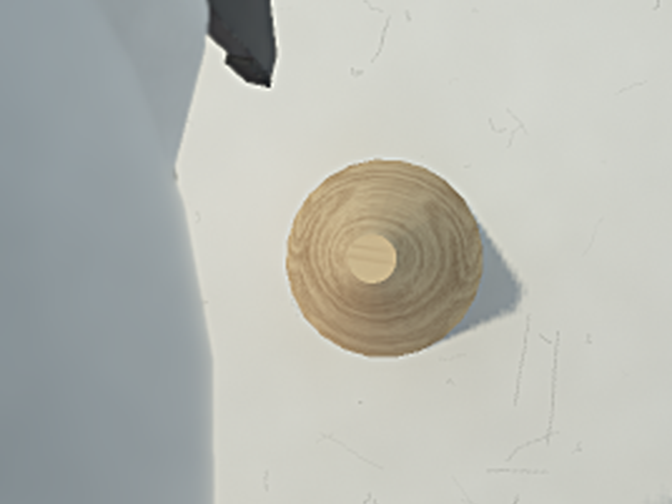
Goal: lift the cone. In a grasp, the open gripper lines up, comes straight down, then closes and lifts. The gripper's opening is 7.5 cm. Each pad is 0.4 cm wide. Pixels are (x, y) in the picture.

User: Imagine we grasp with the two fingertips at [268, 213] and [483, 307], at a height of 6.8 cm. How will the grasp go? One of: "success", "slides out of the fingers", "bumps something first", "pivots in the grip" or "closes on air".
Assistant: success
